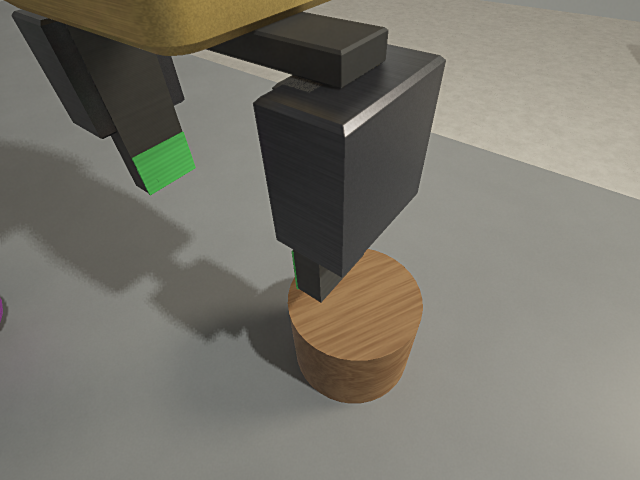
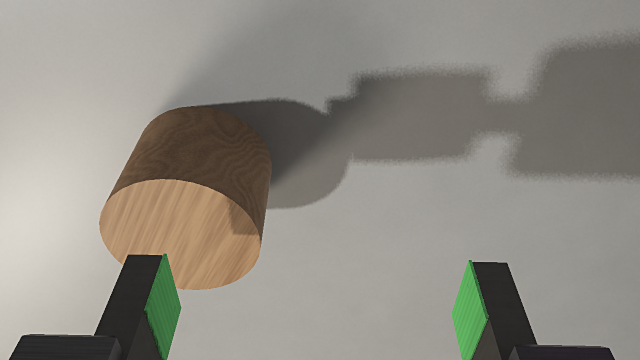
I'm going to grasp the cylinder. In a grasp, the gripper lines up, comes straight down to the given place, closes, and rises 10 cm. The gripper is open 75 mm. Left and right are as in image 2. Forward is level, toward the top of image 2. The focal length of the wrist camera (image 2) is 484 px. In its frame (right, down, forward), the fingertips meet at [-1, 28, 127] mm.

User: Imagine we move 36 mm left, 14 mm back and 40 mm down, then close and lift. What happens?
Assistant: It's held firmly, and lifts cleanly.

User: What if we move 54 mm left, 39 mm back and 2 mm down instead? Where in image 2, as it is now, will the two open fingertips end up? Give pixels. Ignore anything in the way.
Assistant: [30, 353] and [266, 358]

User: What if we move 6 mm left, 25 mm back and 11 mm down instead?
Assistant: [178, 304] and [416, 309]
